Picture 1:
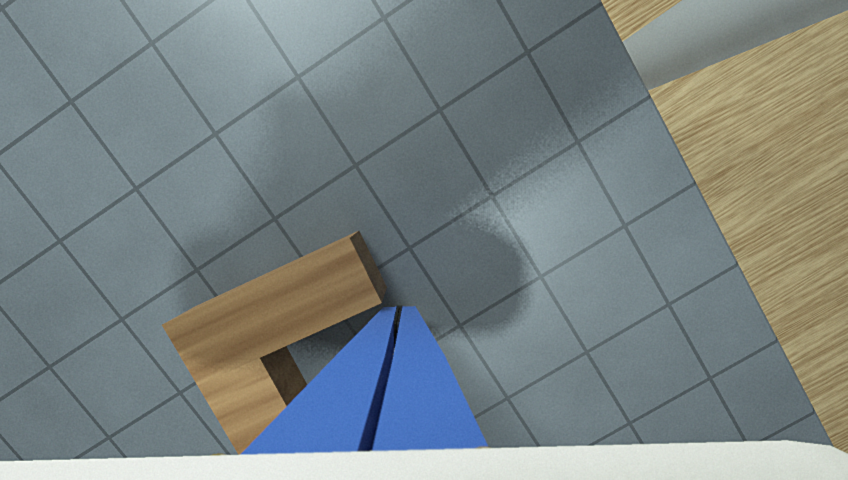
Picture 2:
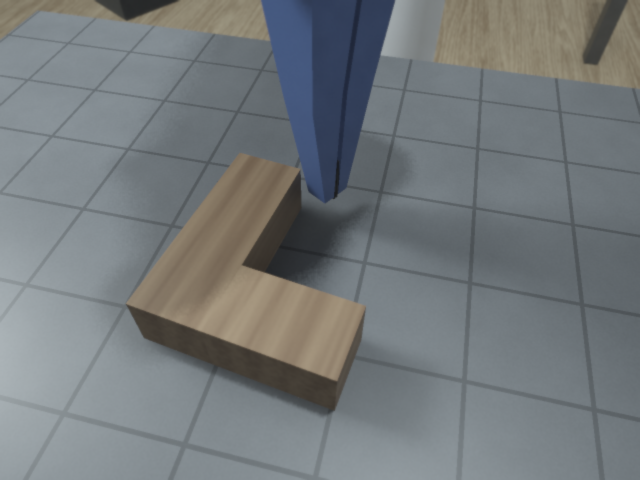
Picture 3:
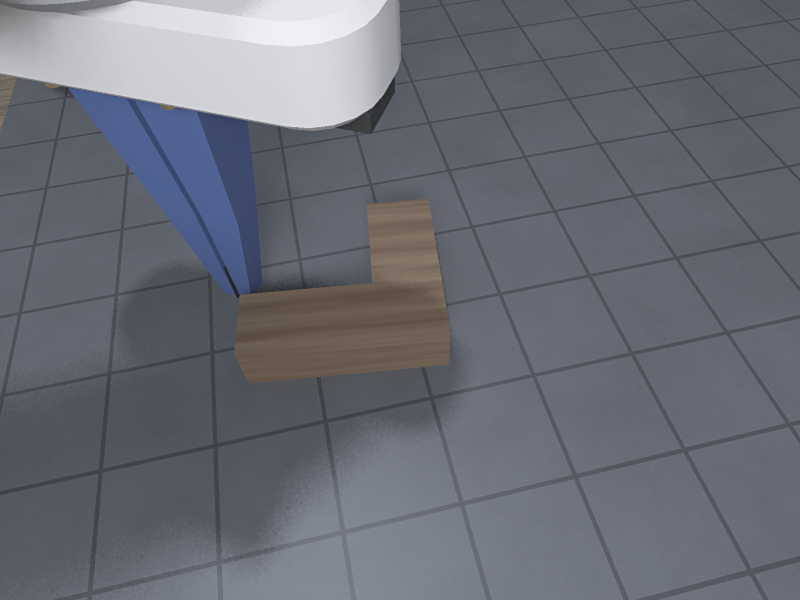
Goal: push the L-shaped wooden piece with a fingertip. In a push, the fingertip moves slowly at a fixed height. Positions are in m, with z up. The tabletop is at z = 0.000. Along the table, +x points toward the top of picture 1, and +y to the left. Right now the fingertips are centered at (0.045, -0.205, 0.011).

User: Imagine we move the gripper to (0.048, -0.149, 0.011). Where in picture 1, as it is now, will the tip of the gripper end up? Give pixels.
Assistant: (259, 311)

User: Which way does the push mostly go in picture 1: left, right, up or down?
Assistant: left

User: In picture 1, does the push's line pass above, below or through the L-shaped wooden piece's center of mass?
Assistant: Above it

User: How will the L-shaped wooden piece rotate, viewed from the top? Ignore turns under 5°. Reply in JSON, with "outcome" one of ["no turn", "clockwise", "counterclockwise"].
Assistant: {"outcome": "counterclockwise"}
